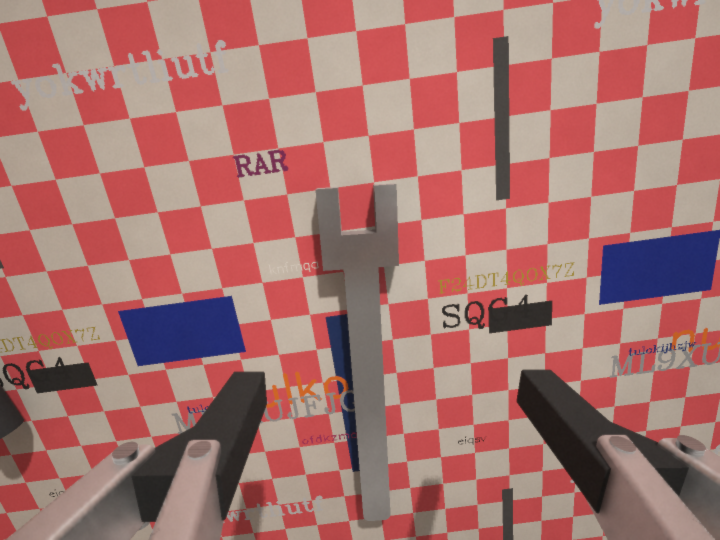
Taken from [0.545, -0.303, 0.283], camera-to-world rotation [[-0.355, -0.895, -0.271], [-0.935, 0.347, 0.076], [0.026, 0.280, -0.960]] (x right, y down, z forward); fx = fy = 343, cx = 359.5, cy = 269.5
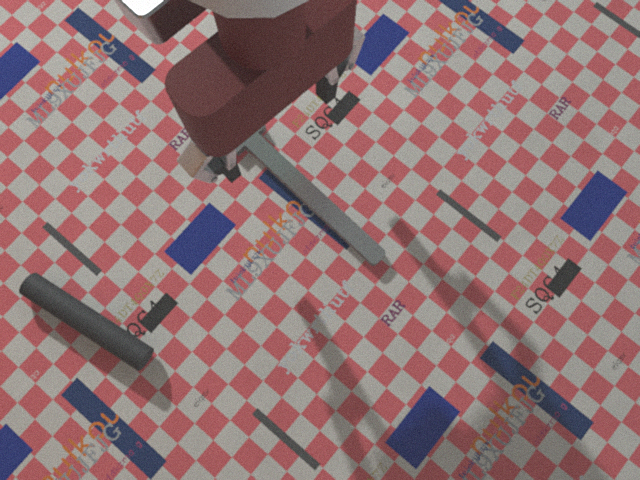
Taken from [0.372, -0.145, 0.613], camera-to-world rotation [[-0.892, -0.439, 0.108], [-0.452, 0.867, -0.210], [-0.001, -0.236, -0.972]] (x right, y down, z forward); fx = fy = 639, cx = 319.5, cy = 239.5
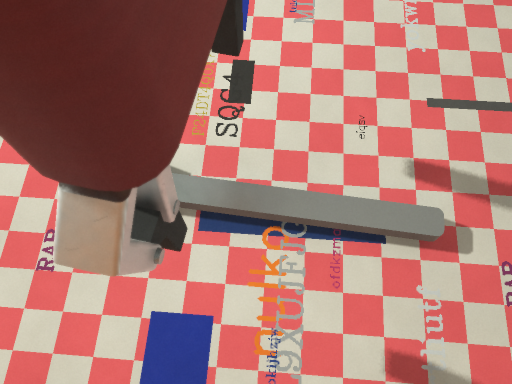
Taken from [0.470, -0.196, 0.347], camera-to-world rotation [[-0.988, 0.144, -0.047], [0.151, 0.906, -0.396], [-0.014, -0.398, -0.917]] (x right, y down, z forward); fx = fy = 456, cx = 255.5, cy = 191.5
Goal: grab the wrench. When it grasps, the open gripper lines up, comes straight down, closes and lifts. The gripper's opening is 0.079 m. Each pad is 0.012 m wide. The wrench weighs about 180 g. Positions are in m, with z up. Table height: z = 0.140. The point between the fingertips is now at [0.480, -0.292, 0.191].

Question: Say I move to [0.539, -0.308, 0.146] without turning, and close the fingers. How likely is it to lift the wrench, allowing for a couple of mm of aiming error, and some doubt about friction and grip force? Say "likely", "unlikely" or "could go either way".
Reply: could go either way
